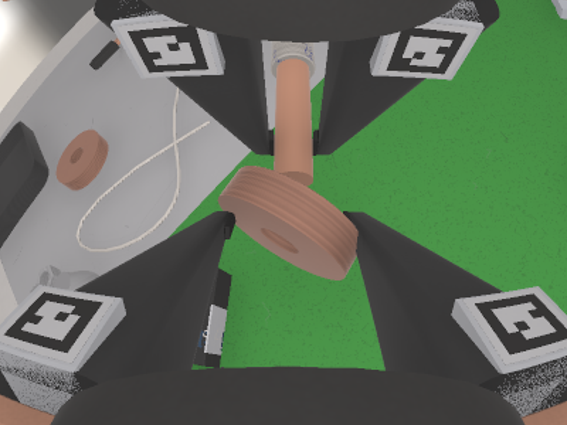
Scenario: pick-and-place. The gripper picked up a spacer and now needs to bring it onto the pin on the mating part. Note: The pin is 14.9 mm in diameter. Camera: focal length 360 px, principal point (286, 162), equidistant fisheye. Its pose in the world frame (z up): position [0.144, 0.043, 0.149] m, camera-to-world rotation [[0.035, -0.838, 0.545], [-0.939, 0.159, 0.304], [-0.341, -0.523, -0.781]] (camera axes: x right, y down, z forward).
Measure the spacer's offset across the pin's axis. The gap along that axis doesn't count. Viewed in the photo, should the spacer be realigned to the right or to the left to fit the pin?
Left
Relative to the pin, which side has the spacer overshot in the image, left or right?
Right
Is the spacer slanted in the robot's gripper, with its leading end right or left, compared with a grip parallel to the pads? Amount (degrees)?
31.3 degrees right
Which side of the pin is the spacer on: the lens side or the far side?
the lens side
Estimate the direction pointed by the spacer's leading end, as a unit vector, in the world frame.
[0.87, -0.49, -0.09]
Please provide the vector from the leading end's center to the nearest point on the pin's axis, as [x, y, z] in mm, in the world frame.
[0.1, 2.1, -1.5]
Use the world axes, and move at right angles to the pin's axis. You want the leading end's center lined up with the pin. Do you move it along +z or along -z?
-z
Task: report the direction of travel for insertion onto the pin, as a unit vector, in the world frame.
[1.00, 0.00, 0.09]
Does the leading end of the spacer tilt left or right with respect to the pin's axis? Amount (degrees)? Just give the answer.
31.3 degrees right
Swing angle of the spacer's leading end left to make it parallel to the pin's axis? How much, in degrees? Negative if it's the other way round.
31.3
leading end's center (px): (297, 212)
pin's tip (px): (293, 180)
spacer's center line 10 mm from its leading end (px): (282, 235)
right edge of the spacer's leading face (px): (361, 247)
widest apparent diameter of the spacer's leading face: 144 px
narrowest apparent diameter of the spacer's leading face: 46 px
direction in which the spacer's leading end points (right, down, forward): [0.52, -0.75, 0.40]
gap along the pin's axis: 13.4 mm
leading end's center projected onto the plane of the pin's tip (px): (297, 177)
